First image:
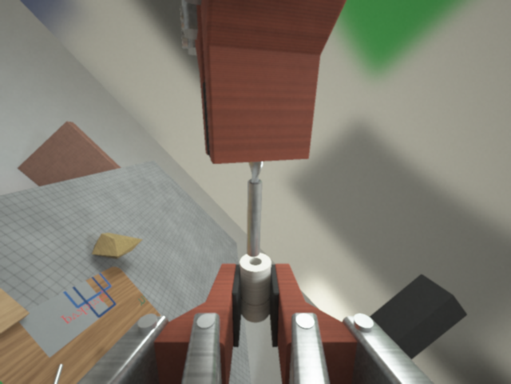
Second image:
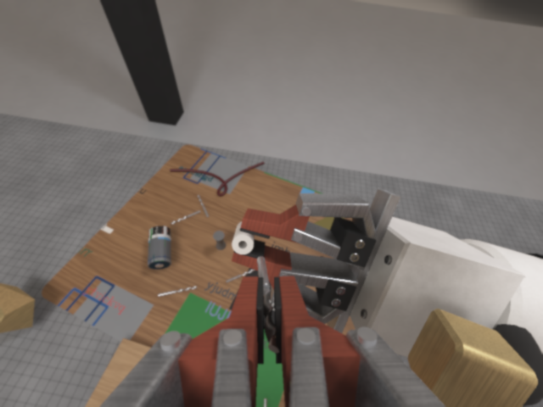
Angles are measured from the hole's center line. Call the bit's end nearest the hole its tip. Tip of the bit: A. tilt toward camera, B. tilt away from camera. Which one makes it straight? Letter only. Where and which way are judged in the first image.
A

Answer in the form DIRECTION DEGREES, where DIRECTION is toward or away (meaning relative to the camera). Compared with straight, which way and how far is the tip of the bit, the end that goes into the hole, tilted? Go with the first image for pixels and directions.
away 4

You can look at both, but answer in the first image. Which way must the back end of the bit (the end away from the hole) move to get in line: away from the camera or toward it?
Away from the camera

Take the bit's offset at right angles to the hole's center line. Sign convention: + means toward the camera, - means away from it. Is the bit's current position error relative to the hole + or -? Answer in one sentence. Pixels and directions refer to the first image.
The error is +.

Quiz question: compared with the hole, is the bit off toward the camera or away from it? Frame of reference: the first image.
Toward it

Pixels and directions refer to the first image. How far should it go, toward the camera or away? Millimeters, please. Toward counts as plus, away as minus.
-10.6 mm

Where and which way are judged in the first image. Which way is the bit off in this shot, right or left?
It's off to the left.

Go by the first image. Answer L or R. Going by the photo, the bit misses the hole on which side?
L
